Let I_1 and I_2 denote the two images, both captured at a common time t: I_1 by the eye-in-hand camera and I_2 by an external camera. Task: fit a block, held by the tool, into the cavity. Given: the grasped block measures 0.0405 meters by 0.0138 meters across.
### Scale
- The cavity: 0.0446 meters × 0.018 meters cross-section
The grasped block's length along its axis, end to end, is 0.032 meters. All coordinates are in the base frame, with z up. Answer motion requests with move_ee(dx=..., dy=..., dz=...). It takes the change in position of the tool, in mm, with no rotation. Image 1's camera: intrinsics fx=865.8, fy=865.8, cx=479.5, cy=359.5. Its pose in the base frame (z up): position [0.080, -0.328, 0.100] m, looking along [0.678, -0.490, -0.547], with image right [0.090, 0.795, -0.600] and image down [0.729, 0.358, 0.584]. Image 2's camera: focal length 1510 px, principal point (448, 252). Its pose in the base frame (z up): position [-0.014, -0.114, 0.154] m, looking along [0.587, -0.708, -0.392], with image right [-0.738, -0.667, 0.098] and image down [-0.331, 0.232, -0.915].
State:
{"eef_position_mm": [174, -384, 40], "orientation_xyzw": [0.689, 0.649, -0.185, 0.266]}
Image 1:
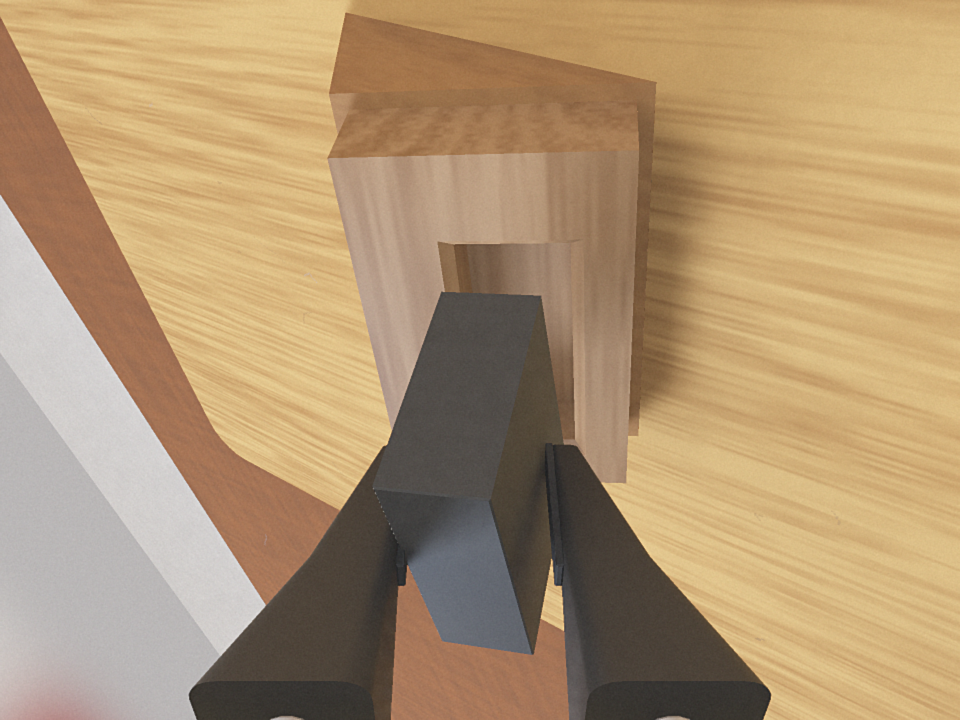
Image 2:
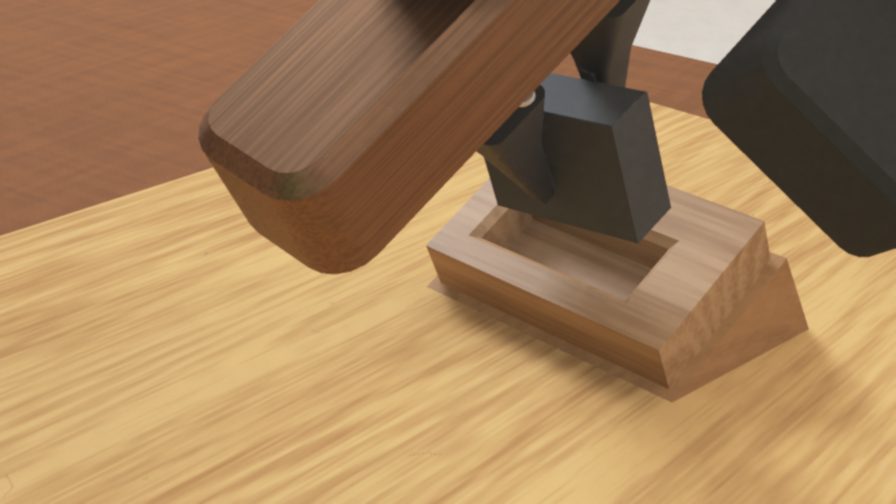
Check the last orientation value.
[0.689, 0.649, -0.185, 0.266]
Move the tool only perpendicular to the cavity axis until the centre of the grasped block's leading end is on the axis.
move_ee(dx=7, dy=0, dz=0)
